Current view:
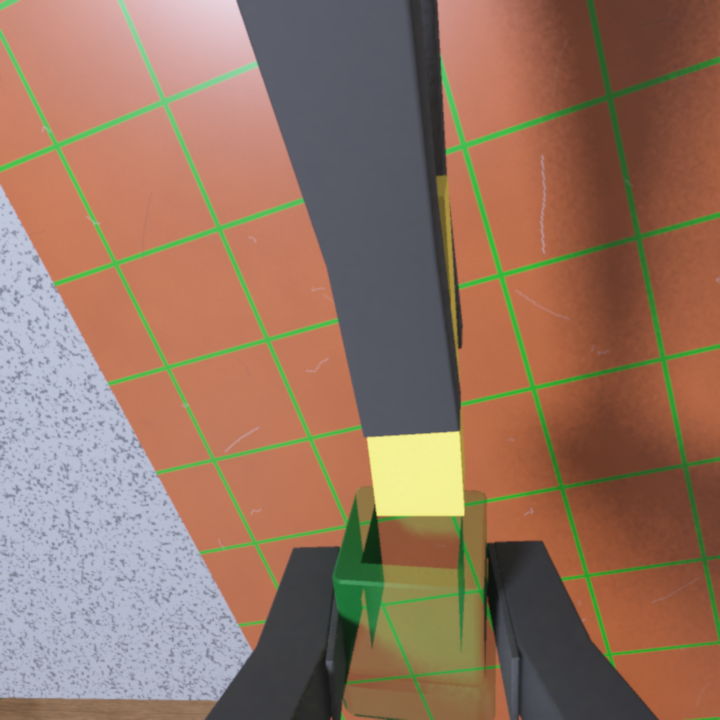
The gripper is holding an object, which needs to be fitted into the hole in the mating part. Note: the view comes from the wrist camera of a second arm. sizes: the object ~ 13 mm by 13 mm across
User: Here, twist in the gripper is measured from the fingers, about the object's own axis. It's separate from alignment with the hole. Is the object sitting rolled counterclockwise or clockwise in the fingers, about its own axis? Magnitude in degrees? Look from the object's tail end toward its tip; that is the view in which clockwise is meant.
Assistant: 0 degrees
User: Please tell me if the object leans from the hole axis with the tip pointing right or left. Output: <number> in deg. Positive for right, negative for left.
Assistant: +1
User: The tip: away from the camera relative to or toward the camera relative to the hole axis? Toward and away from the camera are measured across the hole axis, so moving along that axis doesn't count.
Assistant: Away
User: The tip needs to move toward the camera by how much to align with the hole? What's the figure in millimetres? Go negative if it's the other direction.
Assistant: +4.3
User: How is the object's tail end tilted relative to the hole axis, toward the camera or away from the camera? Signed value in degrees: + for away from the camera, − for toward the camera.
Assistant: +3
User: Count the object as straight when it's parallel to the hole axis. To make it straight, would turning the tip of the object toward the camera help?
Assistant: No
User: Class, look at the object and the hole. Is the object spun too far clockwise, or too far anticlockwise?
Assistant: anticlockwise
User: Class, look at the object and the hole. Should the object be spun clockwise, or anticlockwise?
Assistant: clockwise
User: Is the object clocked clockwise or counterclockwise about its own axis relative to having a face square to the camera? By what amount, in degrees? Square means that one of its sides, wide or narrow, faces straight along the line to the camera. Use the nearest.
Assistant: Clockwise, 7 degrees
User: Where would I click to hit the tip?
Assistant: (422, 489)
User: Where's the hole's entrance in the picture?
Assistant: (413, 532)
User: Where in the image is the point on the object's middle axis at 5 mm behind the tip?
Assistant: (420, 462)
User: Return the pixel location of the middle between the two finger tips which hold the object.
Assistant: (419, 373)
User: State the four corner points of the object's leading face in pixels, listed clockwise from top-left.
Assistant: (386, 466), (464, 465), (464, 515), (377, 515)
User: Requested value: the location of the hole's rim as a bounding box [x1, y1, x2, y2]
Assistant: [360, 500, 462, 569]
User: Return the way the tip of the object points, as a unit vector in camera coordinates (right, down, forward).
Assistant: [0.11, 0.90, 0.42]
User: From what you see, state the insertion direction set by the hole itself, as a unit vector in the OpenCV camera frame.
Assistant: [0.10, 0.88, 0.47]
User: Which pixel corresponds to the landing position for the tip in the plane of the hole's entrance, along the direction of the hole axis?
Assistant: (424, 512)
